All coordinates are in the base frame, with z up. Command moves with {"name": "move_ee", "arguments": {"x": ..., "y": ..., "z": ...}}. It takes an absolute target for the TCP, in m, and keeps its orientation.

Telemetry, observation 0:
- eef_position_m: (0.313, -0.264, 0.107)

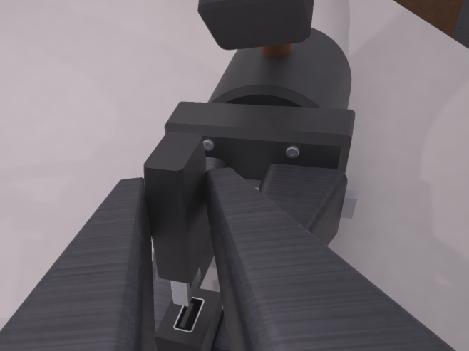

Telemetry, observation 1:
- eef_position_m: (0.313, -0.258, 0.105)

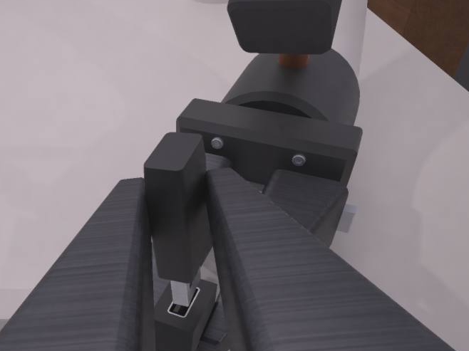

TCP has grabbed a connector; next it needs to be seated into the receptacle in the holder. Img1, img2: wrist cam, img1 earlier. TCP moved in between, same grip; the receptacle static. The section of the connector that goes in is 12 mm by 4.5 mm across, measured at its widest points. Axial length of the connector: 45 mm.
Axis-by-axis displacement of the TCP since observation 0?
(0.000, 0.006, -0.002)
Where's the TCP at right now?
(0.313, -0.258, 0.105)
